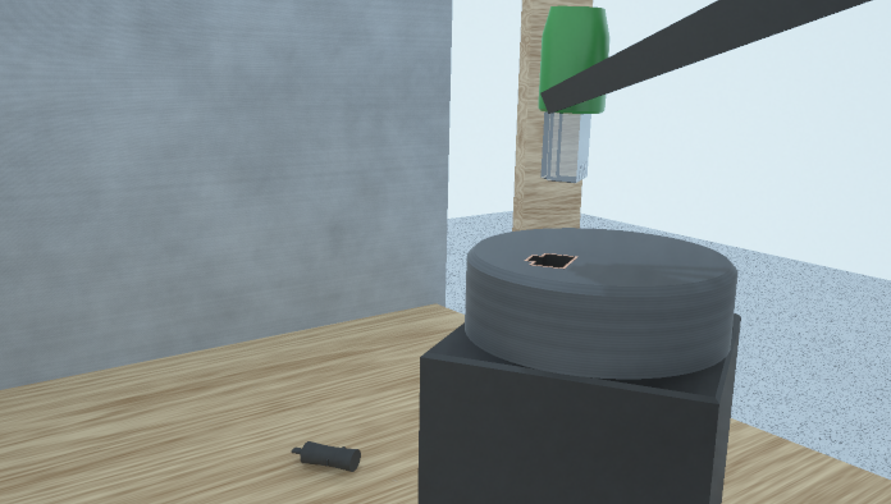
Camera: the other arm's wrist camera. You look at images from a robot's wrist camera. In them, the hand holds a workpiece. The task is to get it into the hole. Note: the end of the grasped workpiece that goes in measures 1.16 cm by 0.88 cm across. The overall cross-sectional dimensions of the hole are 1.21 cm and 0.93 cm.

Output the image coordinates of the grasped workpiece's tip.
(567, 179)
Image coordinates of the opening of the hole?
(554, 260)
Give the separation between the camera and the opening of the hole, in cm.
20.3 cm
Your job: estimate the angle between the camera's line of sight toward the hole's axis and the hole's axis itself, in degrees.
77
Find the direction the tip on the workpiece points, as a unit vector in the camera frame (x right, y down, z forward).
[-0.04, 0.97, 0.22]
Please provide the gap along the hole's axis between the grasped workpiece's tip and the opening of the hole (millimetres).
19.1
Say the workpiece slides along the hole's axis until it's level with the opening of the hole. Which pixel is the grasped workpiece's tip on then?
(562, 262)
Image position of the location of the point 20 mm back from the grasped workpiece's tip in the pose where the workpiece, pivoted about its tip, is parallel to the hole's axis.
(572, 88)
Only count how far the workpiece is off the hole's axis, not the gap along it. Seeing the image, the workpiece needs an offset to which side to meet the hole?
The left
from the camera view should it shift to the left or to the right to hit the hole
to the left
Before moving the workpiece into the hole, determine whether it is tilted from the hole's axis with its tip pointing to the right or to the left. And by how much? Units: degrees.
0°
